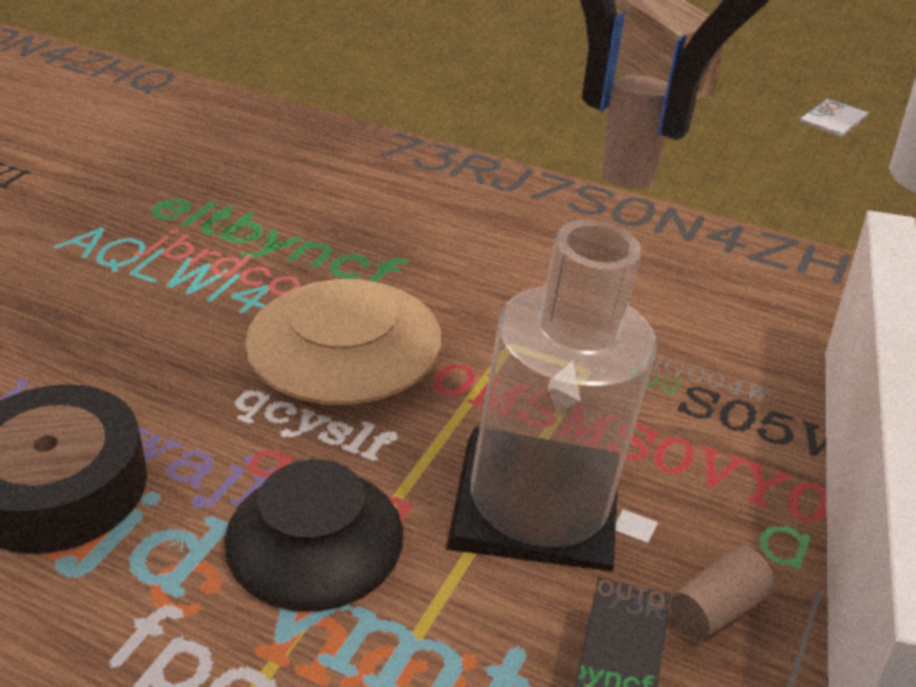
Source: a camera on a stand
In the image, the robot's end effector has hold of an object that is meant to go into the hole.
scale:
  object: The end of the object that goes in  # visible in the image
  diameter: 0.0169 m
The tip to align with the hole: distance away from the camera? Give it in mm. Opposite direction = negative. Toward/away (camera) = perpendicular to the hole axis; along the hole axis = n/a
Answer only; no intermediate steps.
-24.5
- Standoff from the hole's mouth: 8.4 mm
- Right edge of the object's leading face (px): [653, 182]
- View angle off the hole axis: 57°
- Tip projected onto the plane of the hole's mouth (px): [621, 202]
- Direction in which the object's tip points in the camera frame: [-0.10, 0.86, 0.50]
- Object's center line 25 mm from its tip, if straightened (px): [646, 100]
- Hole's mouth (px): [598, 243]
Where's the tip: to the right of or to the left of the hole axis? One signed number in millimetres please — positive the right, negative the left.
3.7
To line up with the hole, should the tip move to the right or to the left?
Left
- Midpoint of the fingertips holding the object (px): [633, 120]
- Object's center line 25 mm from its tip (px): [643, 95]
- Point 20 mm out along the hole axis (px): [612, 182]
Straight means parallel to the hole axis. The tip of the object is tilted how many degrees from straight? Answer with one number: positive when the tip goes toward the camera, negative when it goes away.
+9°
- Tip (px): [627, 178]
